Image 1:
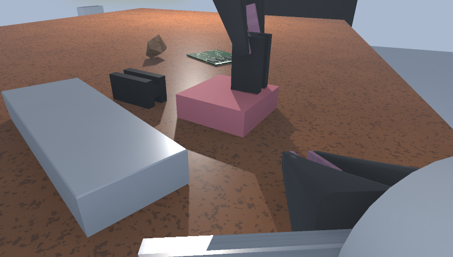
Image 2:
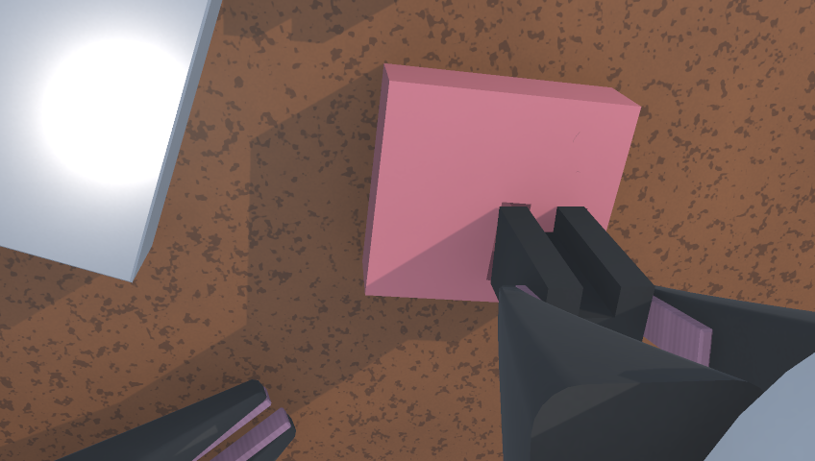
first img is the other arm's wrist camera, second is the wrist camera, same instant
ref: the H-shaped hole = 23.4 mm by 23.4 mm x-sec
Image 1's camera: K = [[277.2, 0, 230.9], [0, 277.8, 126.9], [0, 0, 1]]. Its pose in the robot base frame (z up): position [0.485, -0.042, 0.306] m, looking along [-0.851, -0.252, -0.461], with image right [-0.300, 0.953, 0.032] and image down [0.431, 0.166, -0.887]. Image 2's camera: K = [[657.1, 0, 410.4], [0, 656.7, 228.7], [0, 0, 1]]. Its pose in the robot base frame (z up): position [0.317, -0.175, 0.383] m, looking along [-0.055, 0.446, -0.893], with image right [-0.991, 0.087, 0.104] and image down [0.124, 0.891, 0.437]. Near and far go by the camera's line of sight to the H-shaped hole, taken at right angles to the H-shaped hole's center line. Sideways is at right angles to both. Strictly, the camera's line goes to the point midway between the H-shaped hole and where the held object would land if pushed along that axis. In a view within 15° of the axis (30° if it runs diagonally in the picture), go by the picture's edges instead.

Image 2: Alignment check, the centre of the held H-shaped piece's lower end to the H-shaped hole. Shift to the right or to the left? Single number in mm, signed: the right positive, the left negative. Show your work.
Tip at (536, 245), H-shaped hole at (535, 245)
Gap along the axis ≈ 0.4 mm
Pushed straight in, it lands at (536, 245)
Its miss has a component of 0.0 px to the right
Scale that way ≈ 3.76 px/mm
Offset = 0.0 / 3.76 = 0.0 mm
Answer: 0.0
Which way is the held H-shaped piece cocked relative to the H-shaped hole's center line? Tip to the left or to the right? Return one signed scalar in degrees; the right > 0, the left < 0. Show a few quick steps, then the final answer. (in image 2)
Tip at (536, 245)
30 mm back along its center line: (574, 305)
If it were straight, that would be at (572, 306)
The difference has a component of 2.1 px to the right
At about 4.45 px/mm, that's 2.1 / 4.45 = 0.5 mm
Its tail end leans asin(0.5 / 30) = 1° that way, so its tip points to the left
Answer: -1
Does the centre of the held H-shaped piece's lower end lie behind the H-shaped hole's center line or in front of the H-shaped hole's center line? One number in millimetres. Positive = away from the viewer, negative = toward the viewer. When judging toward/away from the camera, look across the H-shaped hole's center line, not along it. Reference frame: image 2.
0.0
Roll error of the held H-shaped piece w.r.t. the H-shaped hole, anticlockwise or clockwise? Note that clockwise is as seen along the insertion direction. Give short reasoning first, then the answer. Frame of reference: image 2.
Across its tip, its midline runs from (494, 246) to (577, 245)
Matched to the H-shaped hole, that would run from (495, 243) to (576, 248)
So it's rolled about 4° anticlockwise
Answer: Anticlockwise
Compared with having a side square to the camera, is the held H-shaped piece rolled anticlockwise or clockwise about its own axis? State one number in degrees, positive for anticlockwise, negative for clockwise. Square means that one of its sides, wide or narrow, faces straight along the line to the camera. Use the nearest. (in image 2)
-36
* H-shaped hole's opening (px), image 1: (249, 88)
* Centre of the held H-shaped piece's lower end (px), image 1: (249, 87)
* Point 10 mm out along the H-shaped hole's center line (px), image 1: (250, 76)
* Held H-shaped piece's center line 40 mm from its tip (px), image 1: (252, 36)
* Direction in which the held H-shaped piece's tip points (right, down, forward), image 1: [-0.03, 0.89, 0.45]
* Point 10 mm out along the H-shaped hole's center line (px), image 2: (546, 262)
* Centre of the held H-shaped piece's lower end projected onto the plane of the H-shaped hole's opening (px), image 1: (249, 88)
